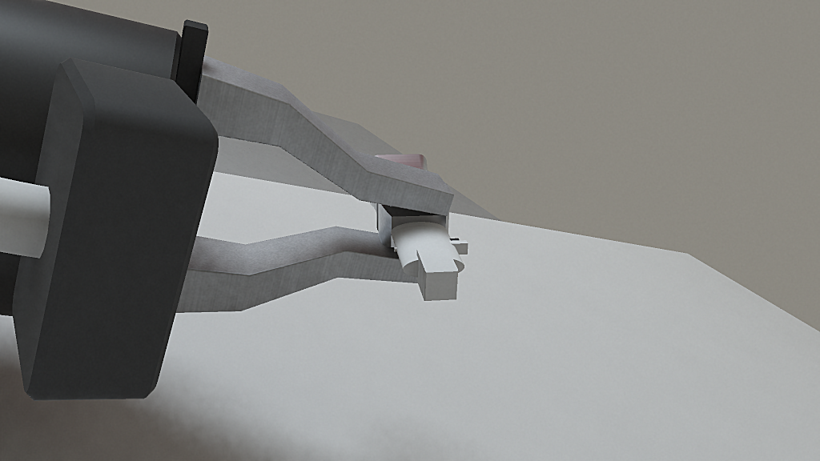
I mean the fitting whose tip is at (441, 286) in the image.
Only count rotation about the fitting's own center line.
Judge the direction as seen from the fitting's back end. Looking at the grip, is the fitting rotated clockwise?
Yes
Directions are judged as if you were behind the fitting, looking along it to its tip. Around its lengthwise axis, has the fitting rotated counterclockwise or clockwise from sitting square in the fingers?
Clockwise
